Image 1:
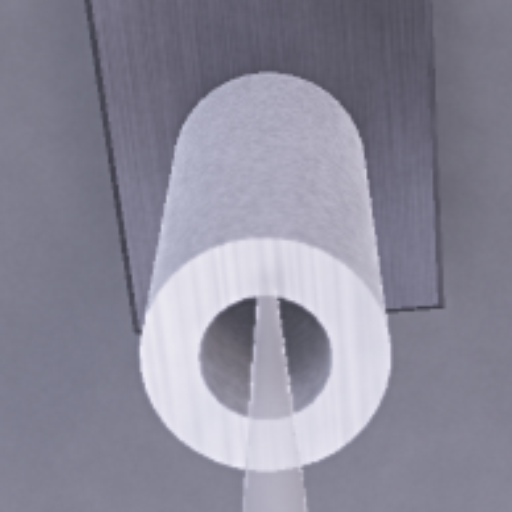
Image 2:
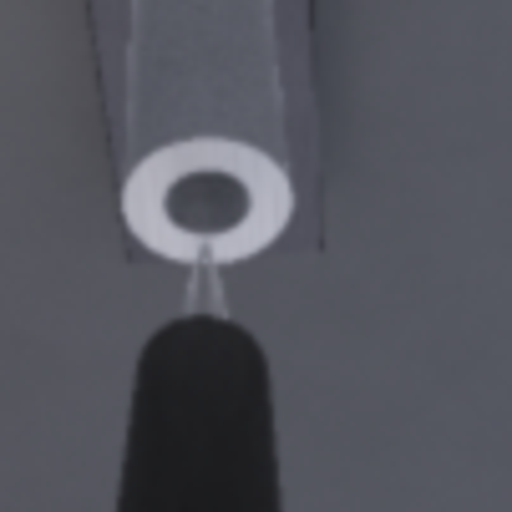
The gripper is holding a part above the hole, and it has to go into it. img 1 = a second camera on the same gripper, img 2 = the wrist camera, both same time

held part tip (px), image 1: (267, 289)
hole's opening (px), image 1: (265, 359)
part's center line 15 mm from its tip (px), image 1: (271, 429)
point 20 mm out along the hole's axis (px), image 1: (263, 462)
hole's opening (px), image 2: (207, 203)
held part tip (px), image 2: (205, 246)
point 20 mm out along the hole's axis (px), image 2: (210, 317)
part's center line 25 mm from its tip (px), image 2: (204, 315)
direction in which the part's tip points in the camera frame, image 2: [0.02, -0.16, 0.99]
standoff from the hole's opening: 0.001 m
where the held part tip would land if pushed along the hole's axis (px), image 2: (205, 240)
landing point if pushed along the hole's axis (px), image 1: (267, 285)
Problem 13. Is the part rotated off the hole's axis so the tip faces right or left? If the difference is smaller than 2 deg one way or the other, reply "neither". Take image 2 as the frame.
neither
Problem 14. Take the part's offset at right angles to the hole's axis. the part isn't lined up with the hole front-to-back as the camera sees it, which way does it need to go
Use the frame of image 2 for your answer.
forward, toward the camera
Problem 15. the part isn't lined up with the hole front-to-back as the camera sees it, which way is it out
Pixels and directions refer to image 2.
back, away from the camera
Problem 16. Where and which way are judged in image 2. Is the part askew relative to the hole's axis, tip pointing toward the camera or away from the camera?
away
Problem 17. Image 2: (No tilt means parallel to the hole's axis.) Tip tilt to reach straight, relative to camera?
26.3° toward the camera.
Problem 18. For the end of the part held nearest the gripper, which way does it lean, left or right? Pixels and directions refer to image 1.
right
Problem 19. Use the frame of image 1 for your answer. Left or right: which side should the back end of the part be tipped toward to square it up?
Left
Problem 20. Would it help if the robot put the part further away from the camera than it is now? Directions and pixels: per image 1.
Yes
